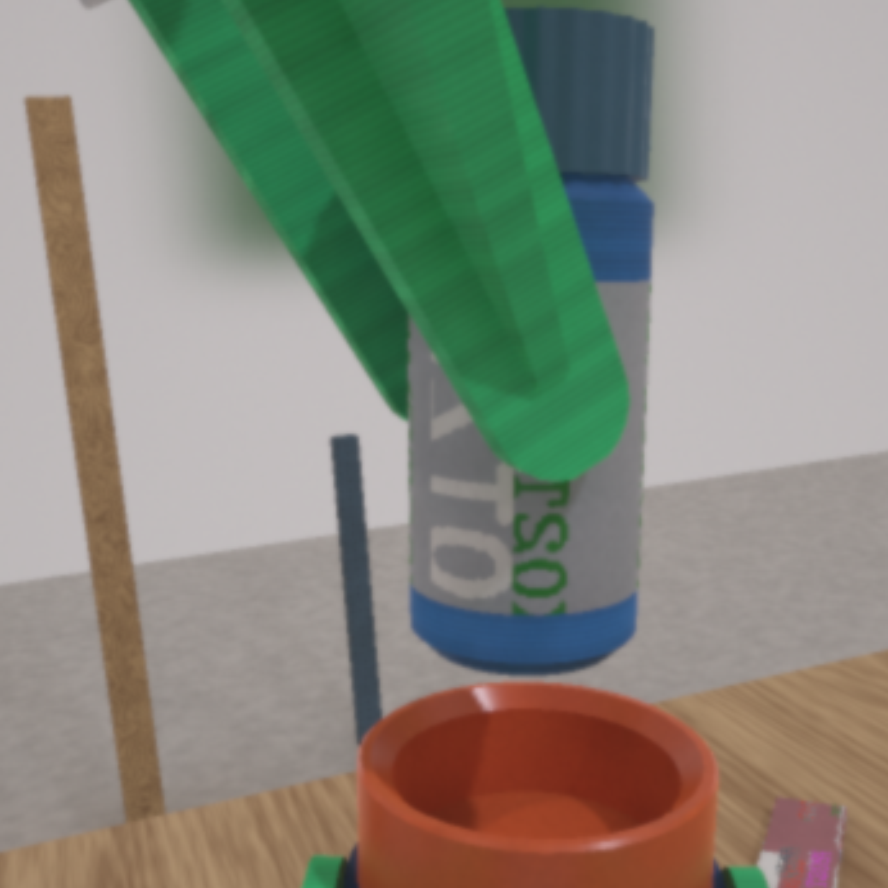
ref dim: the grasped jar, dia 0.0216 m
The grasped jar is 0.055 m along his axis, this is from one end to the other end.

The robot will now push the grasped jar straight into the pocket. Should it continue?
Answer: Yes. It's lined up and straight, so push it straight in.
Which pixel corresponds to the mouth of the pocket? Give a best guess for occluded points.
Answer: (535, 750)
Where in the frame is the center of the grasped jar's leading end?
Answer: (522, 640)
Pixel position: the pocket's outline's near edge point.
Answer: (535, 826)
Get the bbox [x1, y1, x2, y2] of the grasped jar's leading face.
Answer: [431, 610, 614, 676]
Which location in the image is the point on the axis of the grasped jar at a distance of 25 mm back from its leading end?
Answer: (526, 381)
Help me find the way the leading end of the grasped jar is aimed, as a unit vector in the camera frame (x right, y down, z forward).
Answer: [0.00, 0.98, 0.21]
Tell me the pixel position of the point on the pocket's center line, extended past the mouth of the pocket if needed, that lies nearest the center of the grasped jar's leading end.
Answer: (538, 637)
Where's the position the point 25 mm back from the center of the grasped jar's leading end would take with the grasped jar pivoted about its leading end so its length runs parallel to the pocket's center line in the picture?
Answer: (527, 381)
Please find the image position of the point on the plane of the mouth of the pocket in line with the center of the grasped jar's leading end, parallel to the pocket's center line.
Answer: (520, 754)
